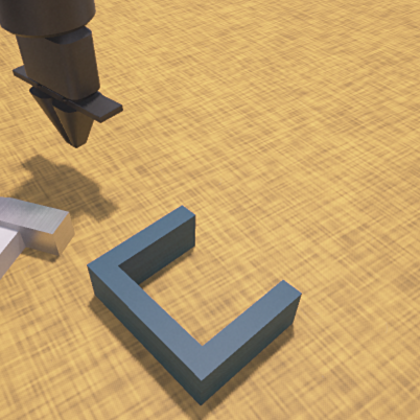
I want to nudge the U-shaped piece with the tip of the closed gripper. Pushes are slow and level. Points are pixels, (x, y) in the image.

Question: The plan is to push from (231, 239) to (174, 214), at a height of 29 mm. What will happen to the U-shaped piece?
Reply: It slides, and turns counterclockwise by about 15° (seen from above).
